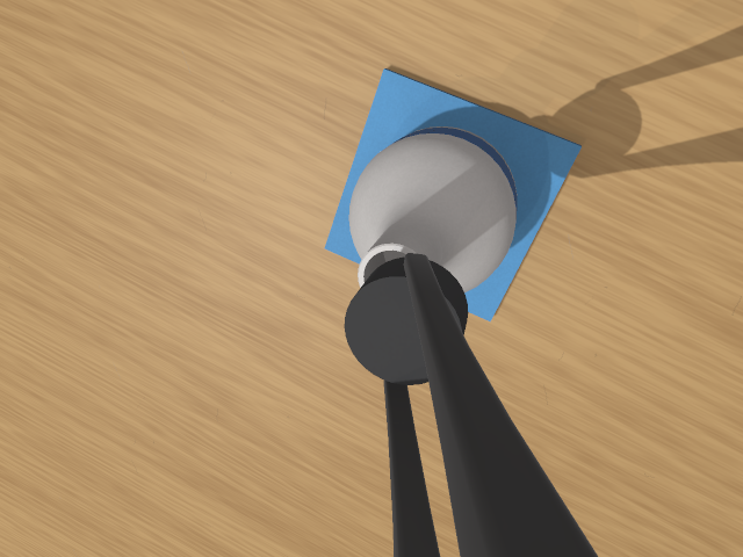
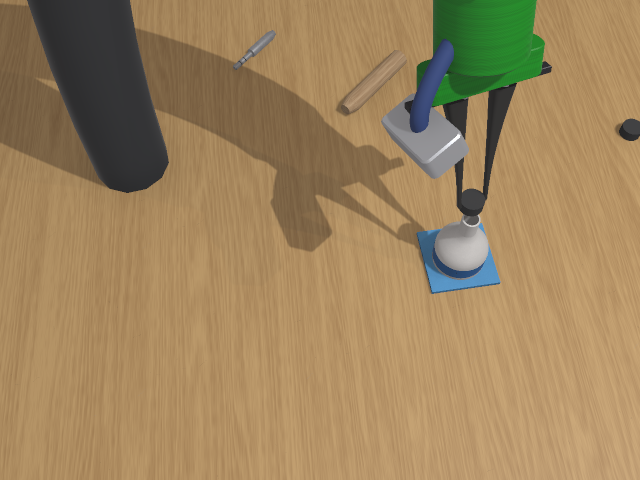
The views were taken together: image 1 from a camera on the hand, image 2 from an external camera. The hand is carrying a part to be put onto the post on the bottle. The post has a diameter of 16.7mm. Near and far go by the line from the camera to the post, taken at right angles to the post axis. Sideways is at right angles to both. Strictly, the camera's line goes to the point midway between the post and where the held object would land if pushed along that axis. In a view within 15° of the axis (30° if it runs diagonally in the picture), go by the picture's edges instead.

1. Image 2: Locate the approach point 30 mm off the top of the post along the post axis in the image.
(477, 200)
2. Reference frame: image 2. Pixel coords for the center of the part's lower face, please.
(470, 205)
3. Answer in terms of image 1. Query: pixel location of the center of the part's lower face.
(413, 307)
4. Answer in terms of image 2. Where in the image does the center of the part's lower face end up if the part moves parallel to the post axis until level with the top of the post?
(468, 212)
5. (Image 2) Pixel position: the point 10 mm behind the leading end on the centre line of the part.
(472, 200)
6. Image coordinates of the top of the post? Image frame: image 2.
(471, 218)
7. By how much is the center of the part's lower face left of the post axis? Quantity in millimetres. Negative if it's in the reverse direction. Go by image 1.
-6.7
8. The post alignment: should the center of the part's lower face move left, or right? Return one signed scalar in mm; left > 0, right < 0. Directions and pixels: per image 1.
6.7
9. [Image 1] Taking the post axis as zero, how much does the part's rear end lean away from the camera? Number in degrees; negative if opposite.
-1
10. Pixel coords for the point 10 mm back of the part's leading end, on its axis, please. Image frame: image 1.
(403, 329)
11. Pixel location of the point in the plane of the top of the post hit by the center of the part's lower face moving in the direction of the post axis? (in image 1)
(422, 287)
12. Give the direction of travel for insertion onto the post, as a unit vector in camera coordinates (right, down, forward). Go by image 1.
[0.27, -0.36, 0.89]
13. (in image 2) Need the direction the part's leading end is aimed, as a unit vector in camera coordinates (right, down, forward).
[0.03, 0.48, 0.88]
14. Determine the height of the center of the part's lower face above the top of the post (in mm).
11.3 mm
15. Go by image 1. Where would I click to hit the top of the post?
(392, 279)
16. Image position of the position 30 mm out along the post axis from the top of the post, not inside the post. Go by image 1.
(354, 341)
